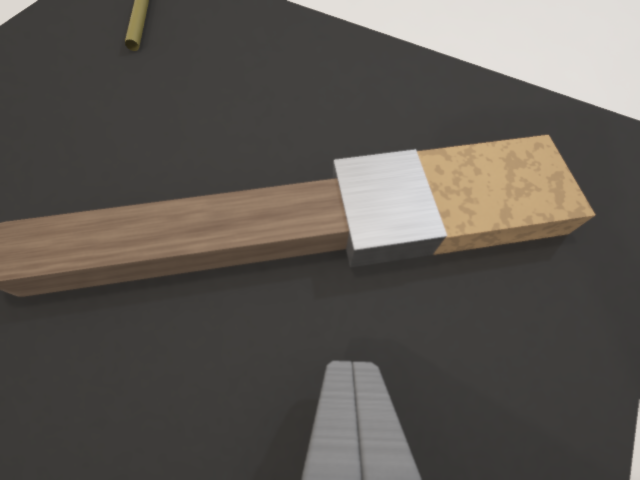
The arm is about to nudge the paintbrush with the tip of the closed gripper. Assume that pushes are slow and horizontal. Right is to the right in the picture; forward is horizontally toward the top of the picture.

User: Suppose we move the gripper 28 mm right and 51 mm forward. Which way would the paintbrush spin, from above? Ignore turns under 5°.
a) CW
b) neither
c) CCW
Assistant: c

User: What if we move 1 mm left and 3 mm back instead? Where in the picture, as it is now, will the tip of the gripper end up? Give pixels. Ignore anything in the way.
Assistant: (350, 382)
